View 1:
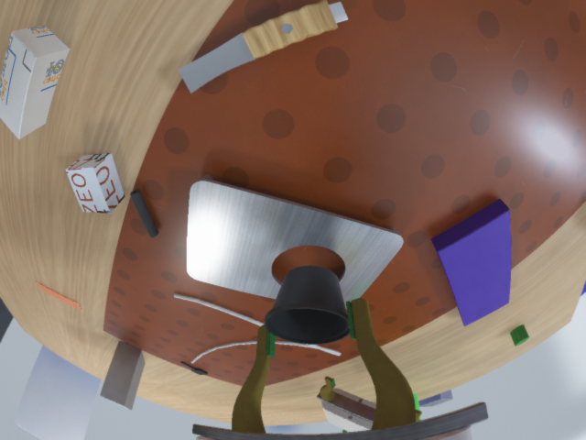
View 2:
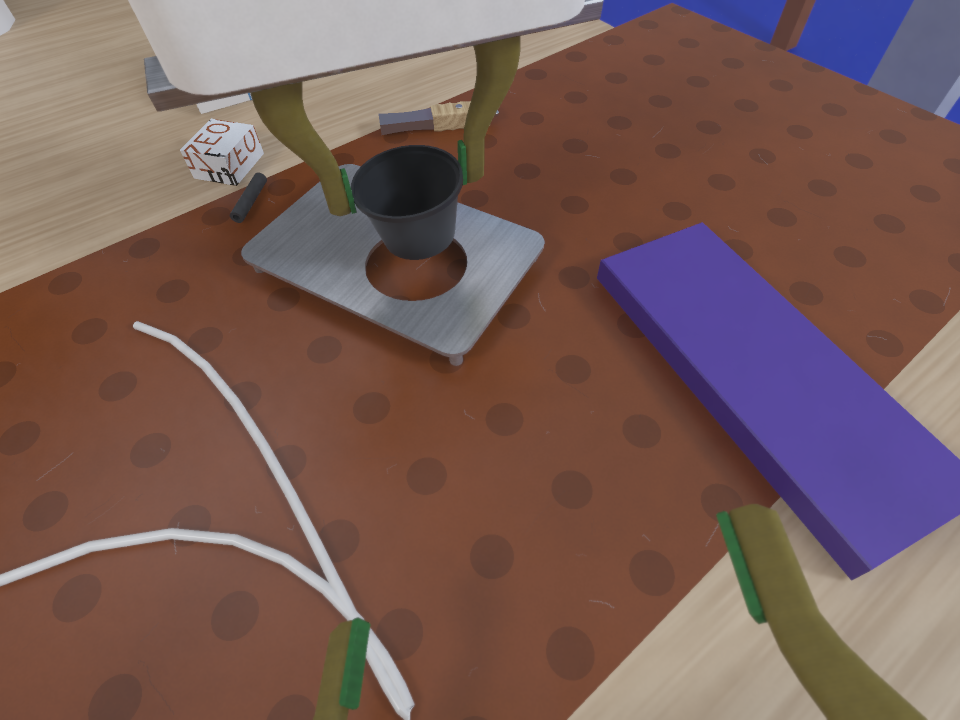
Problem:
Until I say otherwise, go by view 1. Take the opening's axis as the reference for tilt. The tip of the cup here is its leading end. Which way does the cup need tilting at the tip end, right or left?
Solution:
Left

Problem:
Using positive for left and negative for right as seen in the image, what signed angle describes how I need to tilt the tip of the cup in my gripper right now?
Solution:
4°

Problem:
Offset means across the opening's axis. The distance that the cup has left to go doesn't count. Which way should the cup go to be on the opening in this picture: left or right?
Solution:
left

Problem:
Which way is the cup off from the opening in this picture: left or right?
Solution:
right

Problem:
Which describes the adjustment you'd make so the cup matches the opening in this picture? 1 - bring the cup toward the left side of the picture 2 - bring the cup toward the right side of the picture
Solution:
1

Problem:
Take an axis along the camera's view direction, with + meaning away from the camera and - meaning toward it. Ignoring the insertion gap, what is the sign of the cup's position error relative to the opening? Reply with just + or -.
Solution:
-

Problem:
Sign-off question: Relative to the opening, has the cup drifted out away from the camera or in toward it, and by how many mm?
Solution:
In toward the camera, 4.7 mm

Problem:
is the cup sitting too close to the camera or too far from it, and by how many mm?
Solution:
too close to the camera, 4.7 mm

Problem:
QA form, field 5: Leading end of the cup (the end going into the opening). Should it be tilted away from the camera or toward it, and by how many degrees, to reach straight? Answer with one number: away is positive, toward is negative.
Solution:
2°

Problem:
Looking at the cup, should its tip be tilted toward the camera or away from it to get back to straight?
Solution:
away
